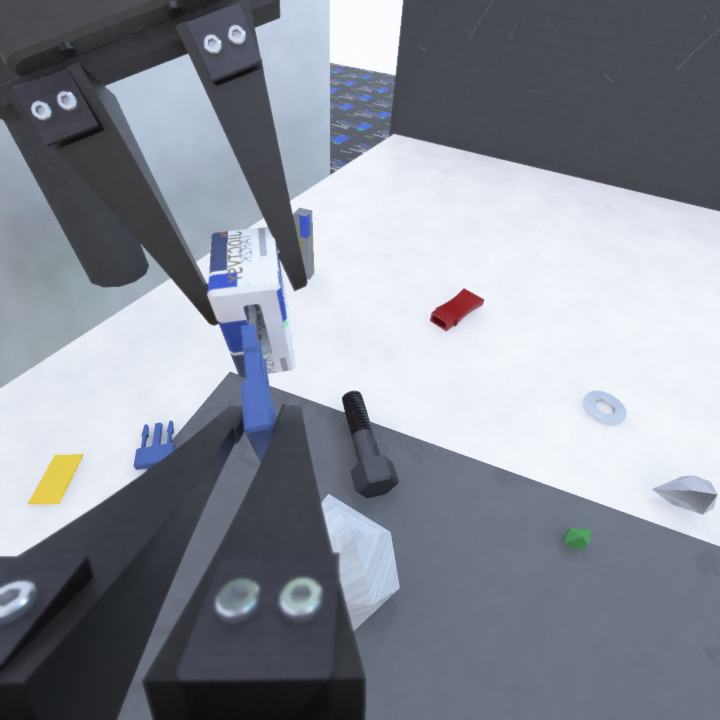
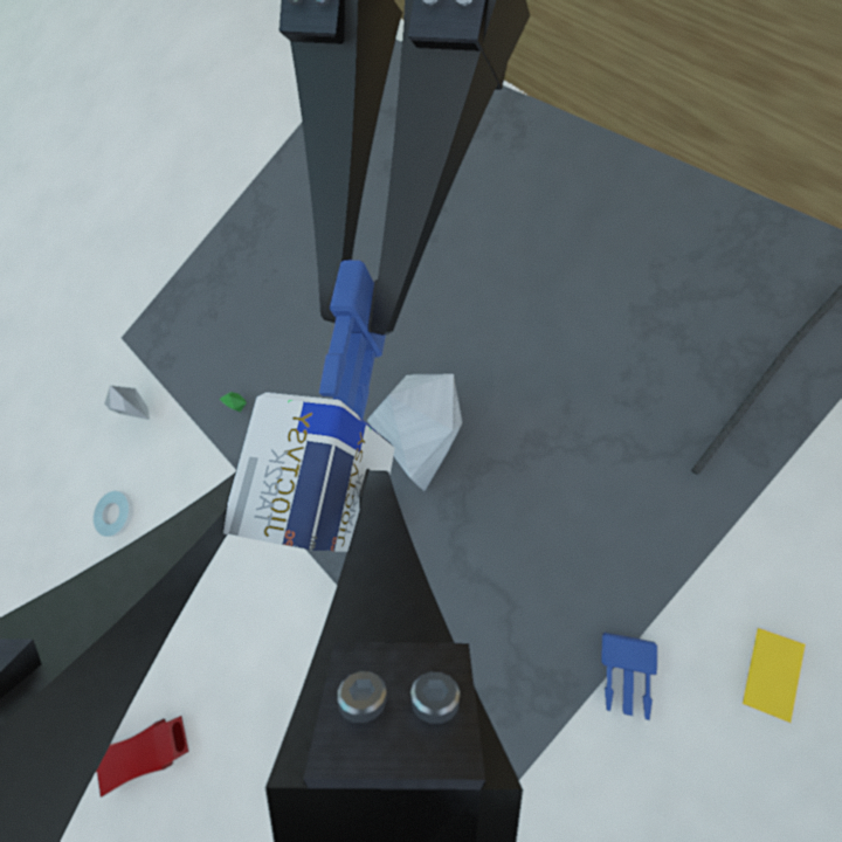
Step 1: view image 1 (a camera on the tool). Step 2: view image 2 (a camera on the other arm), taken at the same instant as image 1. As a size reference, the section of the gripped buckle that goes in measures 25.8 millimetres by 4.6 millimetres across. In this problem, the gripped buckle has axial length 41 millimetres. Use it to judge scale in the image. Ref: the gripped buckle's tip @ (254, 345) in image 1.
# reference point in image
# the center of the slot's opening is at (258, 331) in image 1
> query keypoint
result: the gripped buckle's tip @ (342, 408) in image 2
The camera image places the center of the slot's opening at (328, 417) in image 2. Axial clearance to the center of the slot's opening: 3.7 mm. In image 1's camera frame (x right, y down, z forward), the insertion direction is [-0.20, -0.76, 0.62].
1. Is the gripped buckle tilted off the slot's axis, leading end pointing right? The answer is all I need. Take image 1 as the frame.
No
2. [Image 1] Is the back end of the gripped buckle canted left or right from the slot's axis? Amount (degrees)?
3 degrees right
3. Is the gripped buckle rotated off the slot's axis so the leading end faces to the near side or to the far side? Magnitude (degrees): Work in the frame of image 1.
4 degrees to the near side
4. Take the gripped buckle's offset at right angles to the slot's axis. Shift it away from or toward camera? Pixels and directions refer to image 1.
Toward
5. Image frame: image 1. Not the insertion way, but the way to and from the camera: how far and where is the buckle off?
3.2 mm too far from the camera
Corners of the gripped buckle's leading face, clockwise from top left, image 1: (240, 326), (254, 323), (266, 362), (254, 364)
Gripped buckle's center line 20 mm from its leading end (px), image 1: (259, 391)
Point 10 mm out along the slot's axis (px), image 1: (260, 352)
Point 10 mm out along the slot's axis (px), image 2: (335, 384)
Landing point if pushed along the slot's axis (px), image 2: (339, 421)
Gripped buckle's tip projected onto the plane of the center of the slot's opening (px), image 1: (254, 337)
